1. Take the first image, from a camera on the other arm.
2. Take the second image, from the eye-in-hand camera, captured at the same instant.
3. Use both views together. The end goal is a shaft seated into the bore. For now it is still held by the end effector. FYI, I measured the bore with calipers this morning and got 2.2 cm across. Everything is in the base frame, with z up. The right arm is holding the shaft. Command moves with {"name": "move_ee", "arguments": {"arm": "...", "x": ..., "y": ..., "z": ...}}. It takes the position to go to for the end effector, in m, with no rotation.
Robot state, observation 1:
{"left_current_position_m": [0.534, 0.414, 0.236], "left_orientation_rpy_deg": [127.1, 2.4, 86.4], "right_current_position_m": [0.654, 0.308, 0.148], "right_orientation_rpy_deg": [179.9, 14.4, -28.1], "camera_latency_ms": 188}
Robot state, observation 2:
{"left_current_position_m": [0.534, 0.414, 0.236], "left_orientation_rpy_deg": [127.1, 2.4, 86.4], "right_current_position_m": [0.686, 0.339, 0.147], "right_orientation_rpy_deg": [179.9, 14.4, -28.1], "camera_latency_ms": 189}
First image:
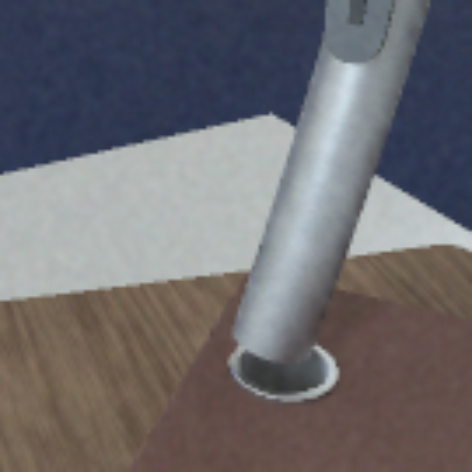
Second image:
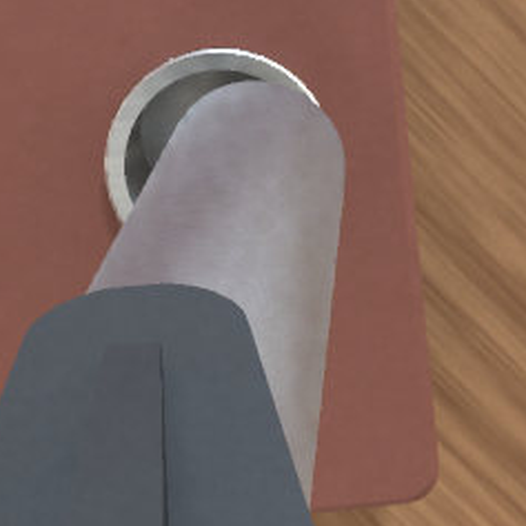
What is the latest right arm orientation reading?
[179.9, 14.4, -28.1]
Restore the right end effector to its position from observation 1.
{"name": "move_ee", "arguments": {"arm": "right", "x": 0.654, "y": 0.308, "z": 0.148}}
